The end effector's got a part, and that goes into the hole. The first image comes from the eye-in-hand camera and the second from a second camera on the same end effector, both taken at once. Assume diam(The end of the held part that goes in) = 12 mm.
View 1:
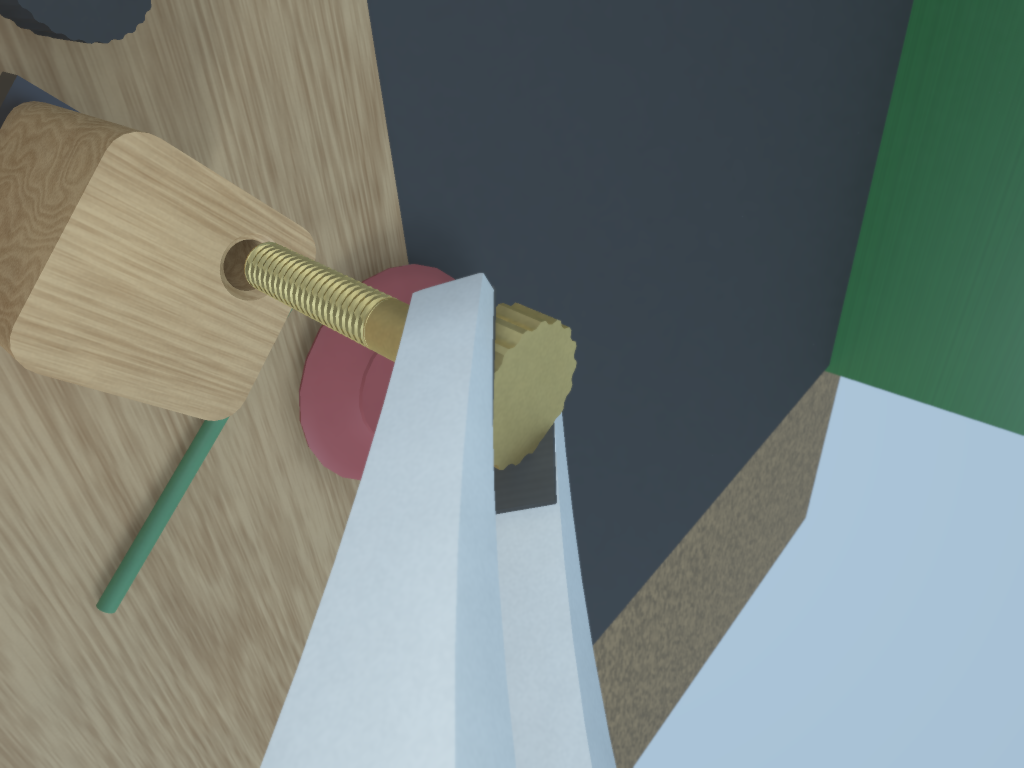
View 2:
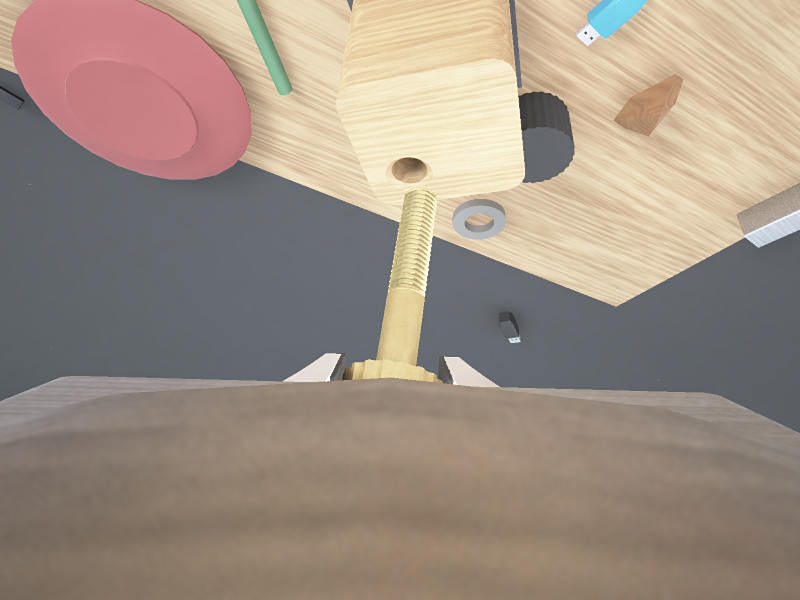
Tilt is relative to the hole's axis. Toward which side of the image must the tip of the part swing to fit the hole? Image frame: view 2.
Left
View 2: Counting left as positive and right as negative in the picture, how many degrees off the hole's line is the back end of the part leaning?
5°
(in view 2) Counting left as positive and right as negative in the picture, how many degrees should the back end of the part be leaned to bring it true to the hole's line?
-5°
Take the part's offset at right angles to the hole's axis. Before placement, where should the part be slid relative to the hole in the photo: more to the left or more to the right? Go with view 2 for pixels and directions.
It should be slid more to the left.
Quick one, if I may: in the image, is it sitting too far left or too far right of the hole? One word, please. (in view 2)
right
